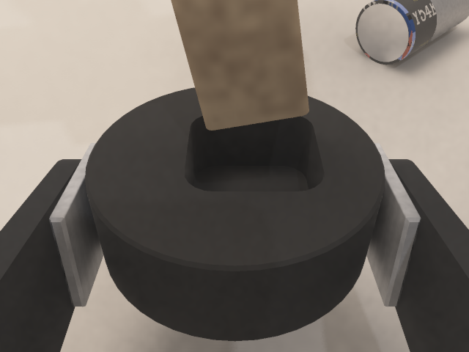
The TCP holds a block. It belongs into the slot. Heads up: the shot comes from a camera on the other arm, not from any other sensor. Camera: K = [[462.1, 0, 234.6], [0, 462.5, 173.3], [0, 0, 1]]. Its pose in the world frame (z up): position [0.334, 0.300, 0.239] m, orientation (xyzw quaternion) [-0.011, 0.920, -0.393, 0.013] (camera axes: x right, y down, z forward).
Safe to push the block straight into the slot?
Not yet. Swing the block's tail end 11 degrees to the right, pivoting on its tip. Then slide it straight in.

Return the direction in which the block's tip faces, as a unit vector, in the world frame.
[-0.18, 0.08, -0.98]

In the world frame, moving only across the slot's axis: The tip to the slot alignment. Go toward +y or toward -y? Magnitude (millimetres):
1 mm -y

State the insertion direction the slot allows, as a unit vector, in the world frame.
[0.01, 0.08, -1.00]

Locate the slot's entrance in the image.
[252, 147]

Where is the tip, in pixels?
[255, 97]

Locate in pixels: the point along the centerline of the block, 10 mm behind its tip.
[244, 36]

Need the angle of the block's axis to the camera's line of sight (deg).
61

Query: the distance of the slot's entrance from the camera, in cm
8.0 cm

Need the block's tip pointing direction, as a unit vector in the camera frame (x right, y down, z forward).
[0.19, 0.77, 0.62]

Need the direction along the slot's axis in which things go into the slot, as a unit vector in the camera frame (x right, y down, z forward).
[0.00, 0.77, 0.63]

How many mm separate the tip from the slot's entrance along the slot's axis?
10 mm

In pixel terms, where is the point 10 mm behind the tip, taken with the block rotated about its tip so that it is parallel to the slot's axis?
[257, 35]

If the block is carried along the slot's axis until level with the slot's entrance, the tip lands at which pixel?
[253, 151]

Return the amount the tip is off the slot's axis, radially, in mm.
1
